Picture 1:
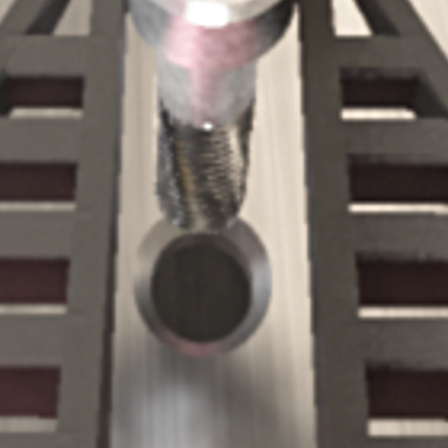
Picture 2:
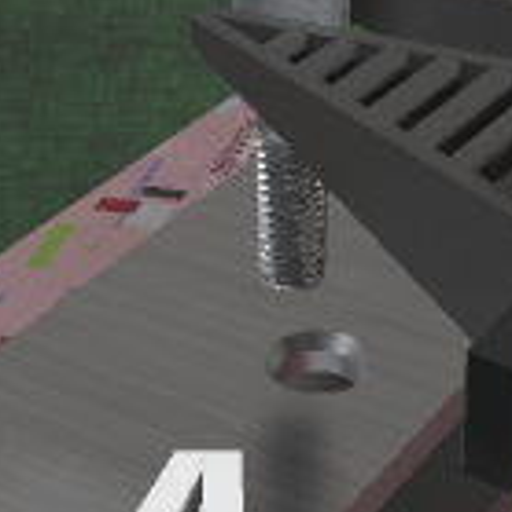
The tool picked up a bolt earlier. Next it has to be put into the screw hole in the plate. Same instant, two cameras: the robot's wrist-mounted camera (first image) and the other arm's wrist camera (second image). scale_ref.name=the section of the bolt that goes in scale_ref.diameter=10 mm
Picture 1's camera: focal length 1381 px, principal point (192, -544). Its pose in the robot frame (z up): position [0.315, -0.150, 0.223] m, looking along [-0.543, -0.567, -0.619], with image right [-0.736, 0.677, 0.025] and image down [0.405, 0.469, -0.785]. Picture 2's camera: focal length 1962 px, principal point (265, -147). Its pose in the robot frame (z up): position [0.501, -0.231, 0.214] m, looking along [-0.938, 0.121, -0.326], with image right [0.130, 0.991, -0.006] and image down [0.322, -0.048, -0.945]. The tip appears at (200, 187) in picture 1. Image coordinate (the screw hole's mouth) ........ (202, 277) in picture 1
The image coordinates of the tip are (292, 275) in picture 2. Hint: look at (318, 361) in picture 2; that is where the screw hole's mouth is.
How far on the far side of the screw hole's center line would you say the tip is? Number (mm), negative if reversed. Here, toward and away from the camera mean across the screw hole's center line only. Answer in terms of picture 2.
2
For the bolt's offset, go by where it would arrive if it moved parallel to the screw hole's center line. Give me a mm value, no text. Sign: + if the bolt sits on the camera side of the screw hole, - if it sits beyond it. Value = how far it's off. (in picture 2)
-2
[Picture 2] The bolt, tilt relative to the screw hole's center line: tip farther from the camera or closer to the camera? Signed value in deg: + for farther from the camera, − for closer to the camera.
0
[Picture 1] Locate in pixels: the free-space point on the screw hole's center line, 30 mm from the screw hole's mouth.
(211, 149)
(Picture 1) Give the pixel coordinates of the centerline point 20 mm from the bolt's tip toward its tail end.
(205, 95)
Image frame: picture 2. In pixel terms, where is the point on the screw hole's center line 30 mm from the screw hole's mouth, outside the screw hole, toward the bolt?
(319, 171)
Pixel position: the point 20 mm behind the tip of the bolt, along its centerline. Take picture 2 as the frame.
(292, 146)
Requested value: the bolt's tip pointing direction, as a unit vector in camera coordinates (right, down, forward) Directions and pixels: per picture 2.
[0.01, 0.94, 0.33]
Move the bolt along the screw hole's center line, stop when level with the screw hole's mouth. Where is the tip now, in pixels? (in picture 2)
(292, 354)
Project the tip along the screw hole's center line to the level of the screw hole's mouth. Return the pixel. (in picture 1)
(197, 239)
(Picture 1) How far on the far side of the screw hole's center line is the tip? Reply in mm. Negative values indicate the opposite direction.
4
